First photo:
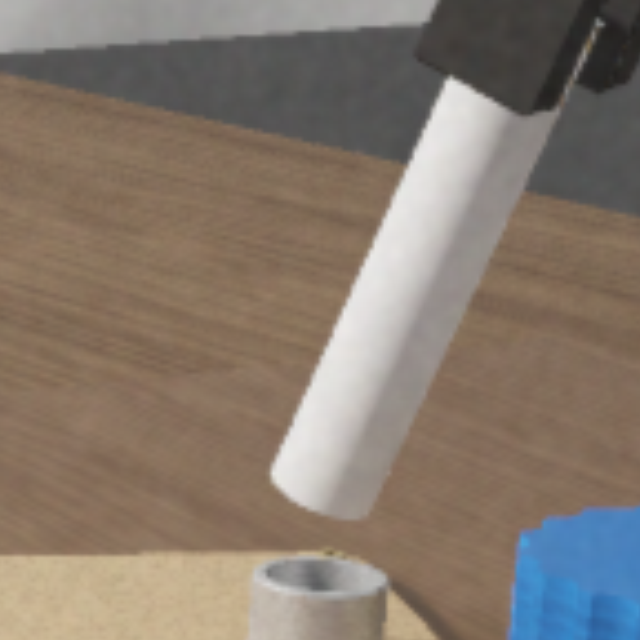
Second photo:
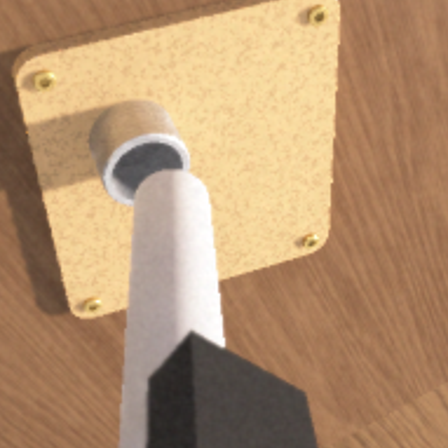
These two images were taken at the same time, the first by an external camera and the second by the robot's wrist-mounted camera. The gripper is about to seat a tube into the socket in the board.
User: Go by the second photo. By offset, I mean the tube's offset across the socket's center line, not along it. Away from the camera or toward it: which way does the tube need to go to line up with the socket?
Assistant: away

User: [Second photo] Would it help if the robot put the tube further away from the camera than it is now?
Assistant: Yes

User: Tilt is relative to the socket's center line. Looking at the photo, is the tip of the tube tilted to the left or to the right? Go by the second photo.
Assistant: To the right.

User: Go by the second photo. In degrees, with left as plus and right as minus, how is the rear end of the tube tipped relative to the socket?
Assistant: +11°

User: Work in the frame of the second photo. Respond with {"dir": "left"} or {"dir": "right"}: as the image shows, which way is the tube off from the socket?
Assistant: {"dir": "right"}

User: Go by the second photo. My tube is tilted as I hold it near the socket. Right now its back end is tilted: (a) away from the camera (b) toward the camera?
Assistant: b

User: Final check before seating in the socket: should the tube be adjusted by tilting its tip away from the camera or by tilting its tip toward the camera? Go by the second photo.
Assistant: It should be adjusted by tilting its tip 18° toward the camera.

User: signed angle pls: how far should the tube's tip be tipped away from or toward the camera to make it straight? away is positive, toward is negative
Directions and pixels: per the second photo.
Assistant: -18°
